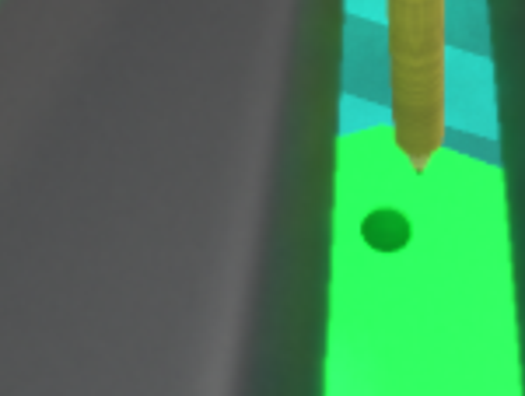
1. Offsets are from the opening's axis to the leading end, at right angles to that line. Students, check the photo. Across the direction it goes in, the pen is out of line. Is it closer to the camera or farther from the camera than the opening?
Closer

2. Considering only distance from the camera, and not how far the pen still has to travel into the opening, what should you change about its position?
Move it farther from the camera

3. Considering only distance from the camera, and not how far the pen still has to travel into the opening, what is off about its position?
It is too close to the camera

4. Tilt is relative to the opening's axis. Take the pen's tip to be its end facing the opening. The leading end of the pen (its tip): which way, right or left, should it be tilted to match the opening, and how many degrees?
Left, 8°

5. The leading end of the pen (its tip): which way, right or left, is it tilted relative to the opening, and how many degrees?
Right, 8°

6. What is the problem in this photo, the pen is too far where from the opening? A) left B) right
B

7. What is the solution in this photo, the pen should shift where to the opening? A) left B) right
A

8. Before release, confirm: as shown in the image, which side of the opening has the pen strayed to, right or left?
Right
